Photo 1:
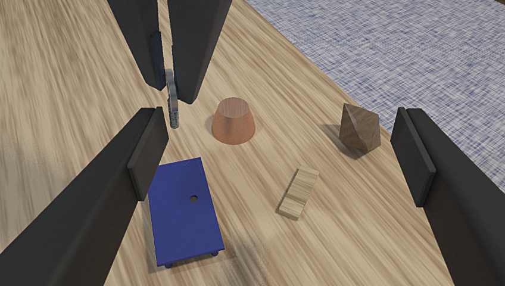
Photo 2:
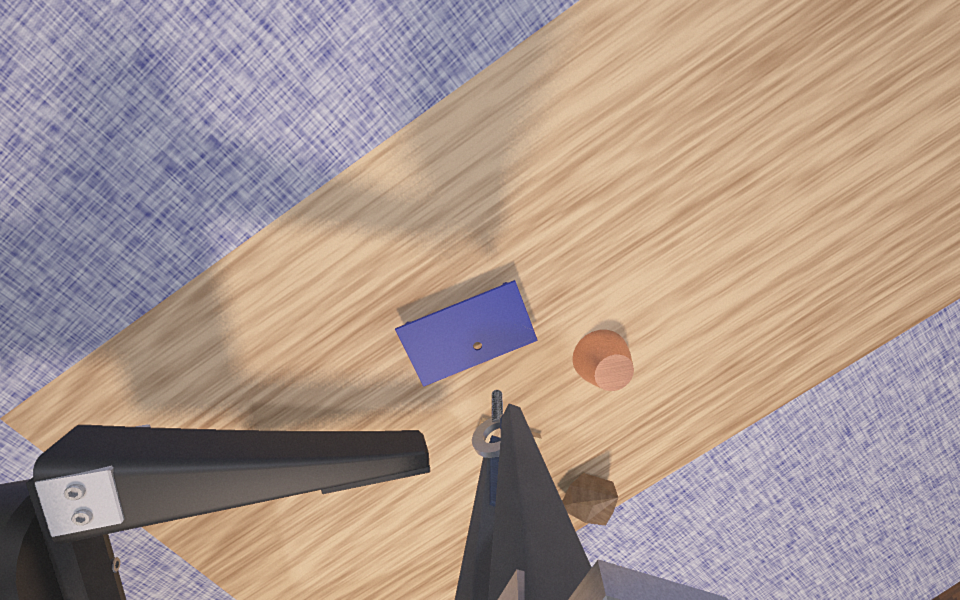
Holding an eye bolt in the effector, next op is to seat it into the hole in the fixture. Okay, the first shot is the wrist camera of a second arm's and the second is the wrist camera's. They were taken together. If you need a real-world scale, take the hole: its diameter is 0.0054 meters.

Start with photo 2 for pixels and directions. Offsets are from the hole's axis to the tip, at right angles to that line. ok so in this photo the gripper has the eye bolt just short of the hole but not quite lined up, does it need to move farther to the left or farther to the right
farther to the left

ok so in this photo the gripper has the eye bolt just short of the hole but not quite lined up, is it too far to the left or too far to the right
too far to the right

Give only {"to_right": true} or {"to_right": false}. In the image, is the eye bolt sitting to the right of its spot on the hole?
{"to_right": true}

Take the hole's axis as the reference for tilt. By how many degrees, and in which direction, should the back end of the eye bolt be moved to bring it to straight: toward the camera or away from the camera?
3.7°, toward the camera

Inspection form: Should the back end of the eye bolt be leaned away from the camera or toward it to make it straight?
The back end should be leaned 3.7° toward the camera.

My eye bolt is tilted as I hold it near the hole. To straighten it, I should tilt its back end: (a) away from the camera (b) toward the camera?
b

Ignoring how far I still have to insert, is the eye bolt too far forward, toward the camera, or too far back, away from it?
It's too far forward.

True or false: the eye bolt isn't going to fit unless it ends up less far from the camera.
False

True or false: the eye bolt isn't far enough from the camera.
True

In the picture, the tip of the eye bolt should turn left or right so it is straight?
left

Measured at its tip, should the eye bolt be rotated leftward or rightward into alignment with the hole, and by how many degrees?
Leftward, 8.1°

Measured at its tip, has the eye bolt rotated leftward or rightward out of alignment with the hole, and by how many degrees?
Rightward, 8.1°
